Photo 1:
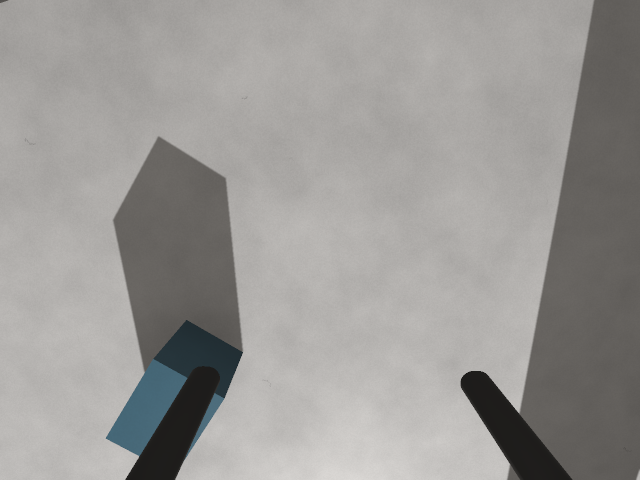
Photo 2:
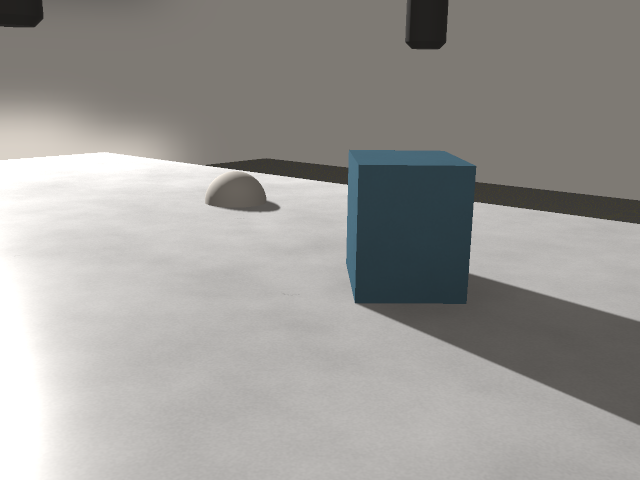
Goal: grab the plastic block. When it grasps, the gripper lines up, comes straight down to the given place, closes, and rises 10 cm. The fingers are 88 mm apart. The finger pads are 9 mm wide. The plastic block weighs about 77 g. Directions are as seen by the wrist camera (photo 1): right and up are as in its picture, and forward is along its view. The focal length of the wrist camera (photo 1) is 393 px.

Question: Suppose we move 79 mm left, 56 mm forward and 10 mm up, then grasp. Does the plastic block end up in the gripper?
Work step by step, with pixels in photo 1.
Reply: Open fingertips: (95, 318) and (267, 321)
Their height above the table: 23 mm
Way in: clear.
Between the pads: nothing. They close 5 mm to the side of it.
Answer: No
